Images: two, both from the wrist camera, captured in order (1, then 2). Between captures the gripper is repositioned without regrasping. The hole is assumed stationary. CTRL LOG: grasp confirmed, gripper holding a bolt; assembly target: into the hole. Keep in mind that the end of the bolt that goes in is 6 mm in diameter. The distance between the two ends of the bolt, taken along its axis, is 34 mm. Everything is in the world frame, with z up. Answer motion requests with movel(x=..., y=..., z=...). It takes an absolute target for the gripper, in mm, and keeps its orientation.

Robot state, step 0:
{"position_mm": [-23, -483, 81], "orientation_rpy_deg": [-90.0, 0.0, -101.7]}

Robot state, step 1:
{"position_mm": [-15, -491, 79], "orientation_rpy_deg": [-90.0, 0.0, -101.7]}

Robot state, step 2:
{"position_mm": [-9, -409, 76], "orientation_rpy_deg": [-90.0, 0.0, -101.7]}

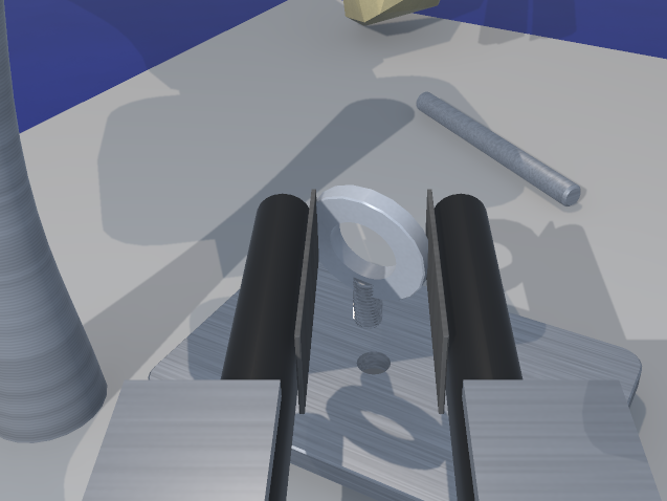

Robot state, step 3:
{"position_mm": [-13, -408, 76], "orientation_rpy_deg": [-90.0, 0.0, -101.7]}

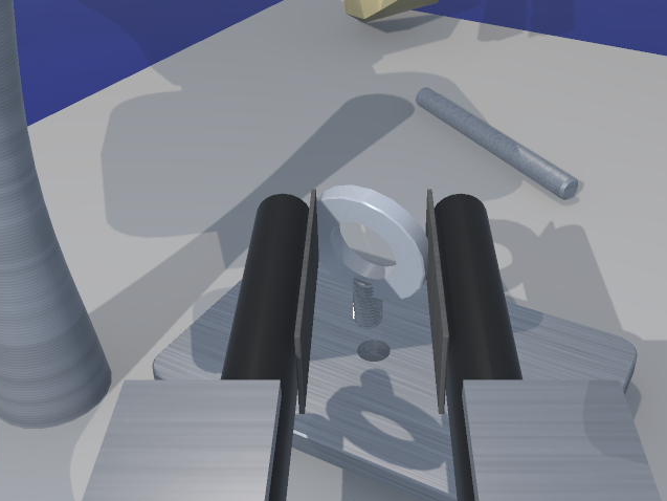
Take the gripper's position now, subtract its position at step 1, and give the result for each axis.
[2, 83, -3]
